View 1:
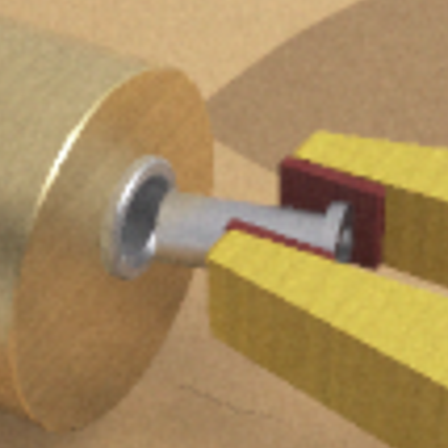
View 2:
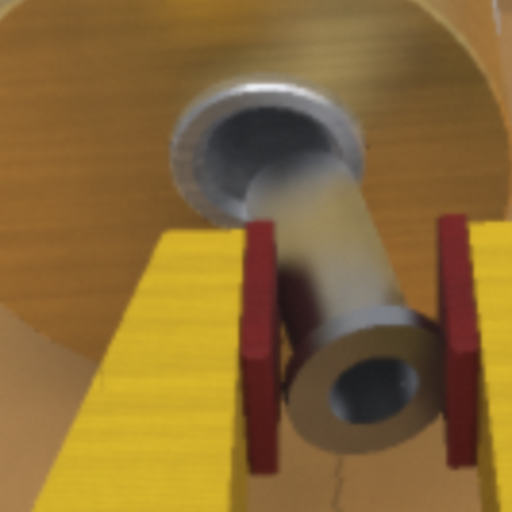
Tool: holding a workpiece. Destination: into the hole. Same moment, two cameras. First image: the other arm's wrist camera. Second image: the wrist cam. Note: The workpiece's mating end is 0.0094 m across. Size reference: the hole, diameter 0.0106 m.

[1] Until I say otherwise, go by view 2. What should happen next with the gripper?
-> Tilt the workpiece's back end 13.3° left and 2.1° away from the camera, pivoting on its tip. Shift the workpiece 0.3 cm left and 0.2 cm toward the camera. Then guide it straight in.
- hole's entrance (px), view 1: (146, 220)
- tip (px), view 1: (166, 226)
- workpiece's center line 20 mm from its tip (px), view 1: (316, 249)
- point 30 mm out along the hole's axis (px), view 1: (357, 293)
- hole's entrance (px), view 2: (268, 165)
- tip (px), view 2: (300, 196)
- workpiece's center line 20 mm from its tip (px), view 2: (361, 358)
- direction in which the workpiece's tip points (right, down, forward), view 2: [-0.27, -0.52, 0.81]
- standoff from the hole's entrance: 0.1 cm
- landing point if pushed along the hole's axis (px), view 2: (300, 186)
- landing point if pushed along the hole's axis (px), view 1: (157, 224)
